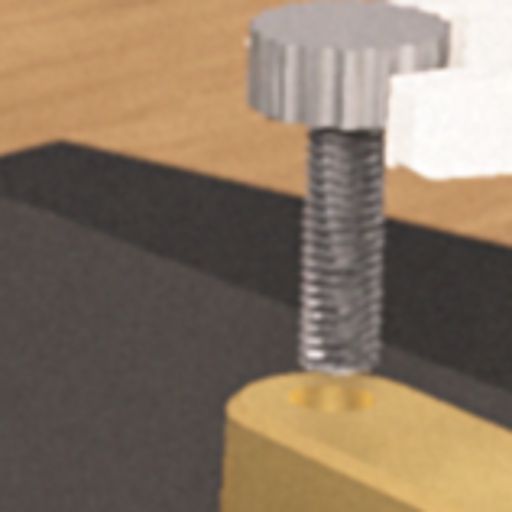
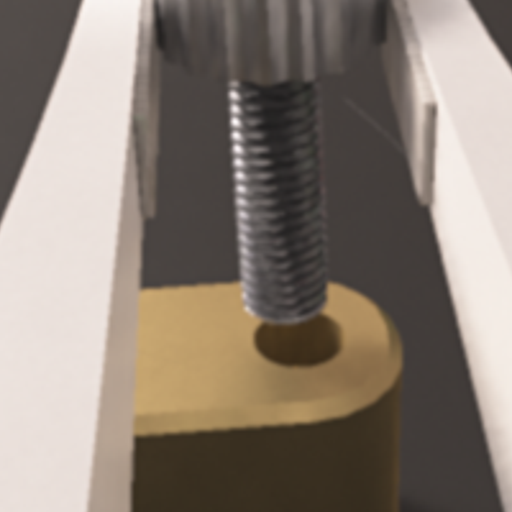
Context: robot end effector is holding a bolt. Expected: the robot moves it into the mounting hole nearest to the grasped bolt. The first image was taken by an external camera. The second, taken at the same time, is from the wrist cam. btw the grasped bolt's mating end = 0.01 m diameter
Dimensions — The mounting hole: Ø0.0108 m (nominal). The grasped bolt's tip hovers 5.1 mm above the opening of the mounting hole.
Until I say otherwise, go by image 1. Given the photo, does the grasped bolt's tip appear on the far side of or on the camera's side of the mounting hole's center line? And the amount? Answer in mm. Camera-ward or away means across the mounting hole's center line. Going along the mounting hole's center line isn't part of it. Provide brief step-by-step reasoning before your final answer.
Image 1: leading end at (339, 362), mounting hole at (331, 398)
Image 2: leading end at (285, 301), mounting hole at (299, 337)
Let g be the gap along the axis, d the offset away from image 1's camera, and s the offset to the right in image 1
s ≈ 0.7 mm
In image 1 it looks 4.5 mm out along the axis: 0.95 g + 0.31 d = 4.5
In image 2 it looks -1.5 mm across the axis (right is positive): 0.84 d - 0.54 s = -1.5
Solving: g = 5.2 mm, d = -1.3 mm
Final answer: camera's side, 1.3 mm
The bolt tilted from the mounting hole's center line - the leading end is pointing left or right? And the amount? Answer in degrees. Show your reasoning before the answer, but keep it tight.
Leading end at (339, 362)
30 mm back along its center line: (346, 127)
If it were straight, that would be at (354, 124)
The difference has a component of 6.9 px left
At about 8.4 px/mm, that's 6.9 / 8.4 = 0.8 mm
Its top leans asin(0.8 / 30) = 2° that way, so its leading end points right
Final answer: right, 2°
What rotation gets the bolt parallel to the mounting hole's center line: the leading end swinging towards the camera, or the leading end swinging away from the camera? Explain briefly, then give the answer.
If it were straight, the bolt would be seen about 73° from end-on
It's seen about 70° from end-on
Its top leans 73 - 70 = 3° towards the camera, so its leading end points away from the camera
Final answer: towards
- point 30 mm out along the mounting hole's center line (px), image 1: (346, 162)
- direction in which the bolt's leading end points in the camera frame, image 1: [0.03, 0.91, 0.41]
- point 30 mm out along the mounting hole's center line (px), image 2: (295, 112)
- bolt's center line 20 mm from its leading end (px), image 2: (277, 147)
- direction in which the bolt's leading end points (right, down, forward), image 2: [0.05, 0.90, 0.44]
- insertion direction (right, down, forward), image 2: [0.03, 0.88, 0.48]
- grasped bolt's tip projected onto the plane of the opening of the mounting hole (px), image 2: (286, 337)
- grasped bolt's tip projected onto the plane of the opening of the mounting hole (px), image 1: (336, 401)
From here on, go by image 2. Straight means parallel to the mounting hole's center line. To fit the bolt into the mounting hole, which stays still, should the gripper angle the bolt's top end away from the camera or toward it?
Angle the top end 3 degrees toward the camera.
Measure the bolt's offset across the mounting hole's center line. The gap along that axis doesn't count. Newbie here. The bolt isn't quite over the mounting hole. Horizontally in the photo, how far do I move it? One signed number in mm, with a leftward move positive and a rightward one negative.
-1.5 mm
